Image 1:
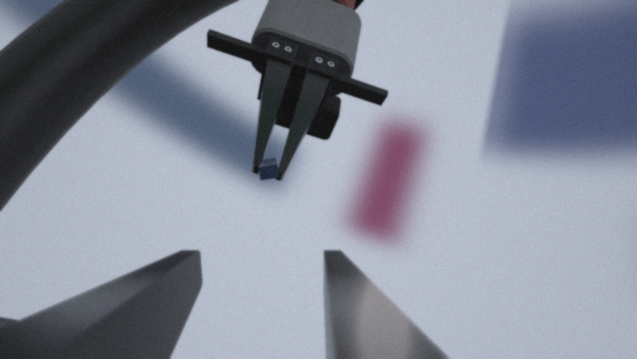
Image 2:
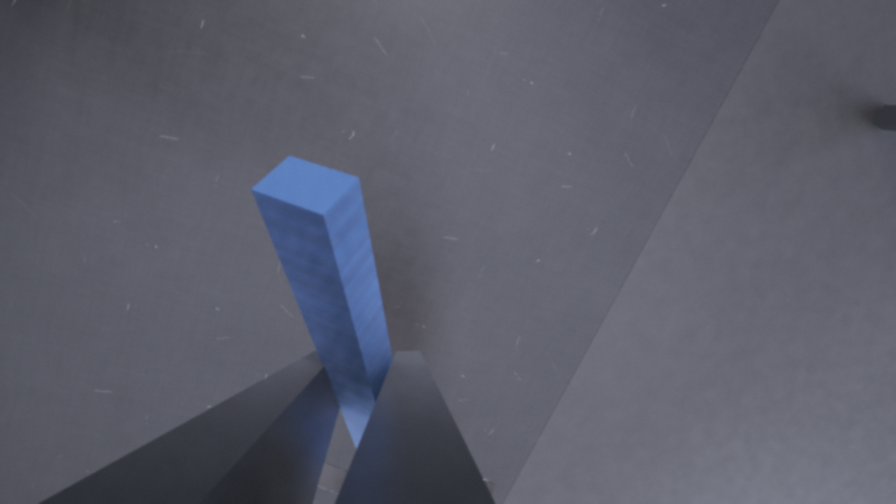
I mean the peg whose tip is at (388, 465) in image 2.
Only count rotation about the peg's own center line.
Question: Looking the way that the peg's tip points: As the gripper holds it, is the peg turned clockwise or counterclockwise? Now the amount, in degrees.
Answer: Clockwise, 26°
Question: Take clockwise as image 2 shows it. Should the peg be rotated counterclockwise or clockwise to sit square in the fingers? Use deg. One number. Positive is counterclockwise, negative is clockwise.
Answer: 26
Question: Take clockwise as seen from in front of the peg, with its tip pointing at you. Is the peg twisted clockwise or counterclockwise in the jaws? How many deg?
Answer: Counterclockwise, 26°
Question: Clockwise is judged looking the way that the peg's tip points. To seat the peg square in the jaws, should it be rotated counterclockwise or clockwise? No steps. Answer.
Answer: Counterclockwise
